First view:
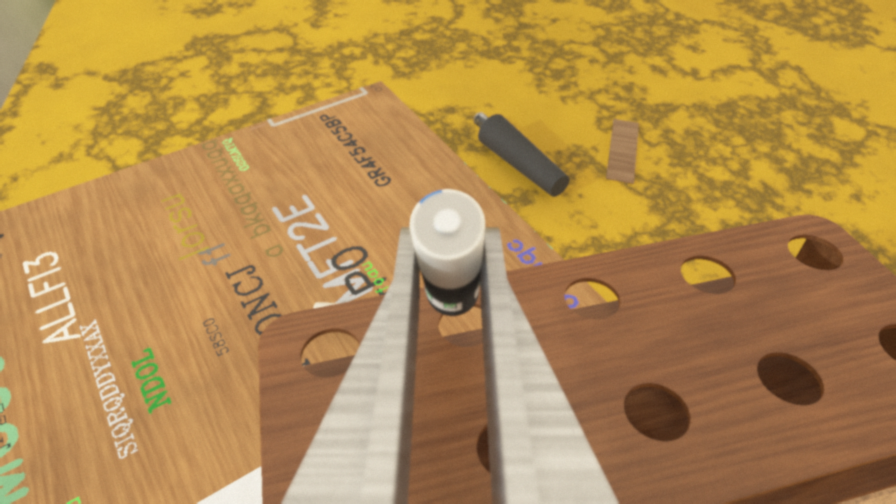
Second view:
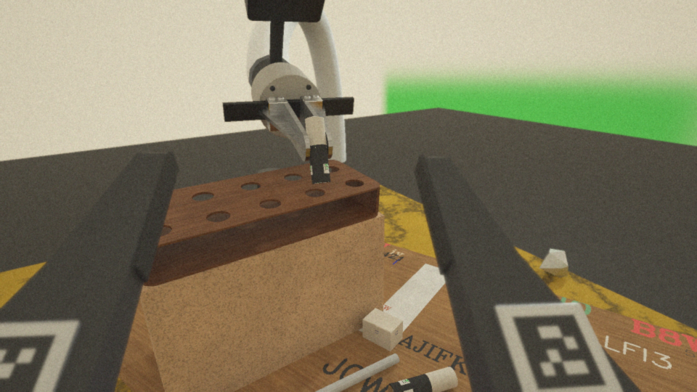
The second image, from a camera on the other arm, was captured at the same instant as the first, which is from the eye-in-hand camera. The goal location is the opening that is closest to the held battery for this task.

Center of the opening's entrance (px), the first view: [466, 323]
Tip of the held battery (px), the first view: [452, 290]
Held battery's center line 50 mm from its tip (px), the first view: [447, 222]
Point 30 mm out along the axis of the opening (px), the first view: [468, 245]
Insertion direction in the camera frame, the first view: [0.00, 0.72, 0.70]
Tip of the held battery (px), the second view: [321, 183]
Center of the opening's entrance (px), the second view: [315, 192]
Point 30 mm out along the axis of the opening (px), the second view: [314, 156]
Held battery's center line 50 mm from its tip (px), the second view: [314, 118]
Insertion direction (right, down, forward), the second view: [-0.03, 0.91, 0.42]
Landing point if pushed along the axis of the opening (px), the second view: [321, 194]
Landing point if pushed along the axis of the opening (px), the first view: [452, 312]
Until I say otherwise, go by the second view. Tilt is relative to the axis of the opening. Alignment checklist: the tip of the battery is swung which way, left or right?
right
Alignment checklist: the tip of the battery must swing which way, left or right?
left
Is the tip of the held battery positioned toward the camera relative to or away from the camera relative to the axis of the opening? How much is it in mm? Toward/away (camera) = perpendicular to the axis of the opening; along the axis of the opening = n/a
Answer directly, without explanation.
Toward, 2.8 mm
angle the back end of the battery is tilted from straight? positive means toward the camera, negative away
-26°
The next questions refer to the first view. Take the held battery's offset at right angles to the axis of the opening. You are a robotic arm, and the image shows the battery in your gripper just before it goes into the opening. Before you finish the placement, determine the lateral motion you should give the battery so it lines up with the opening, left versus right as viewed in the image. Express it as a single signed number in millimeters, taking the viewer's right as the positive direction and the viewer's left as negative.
+4.0 mm
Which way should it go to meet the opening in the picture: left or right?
Right
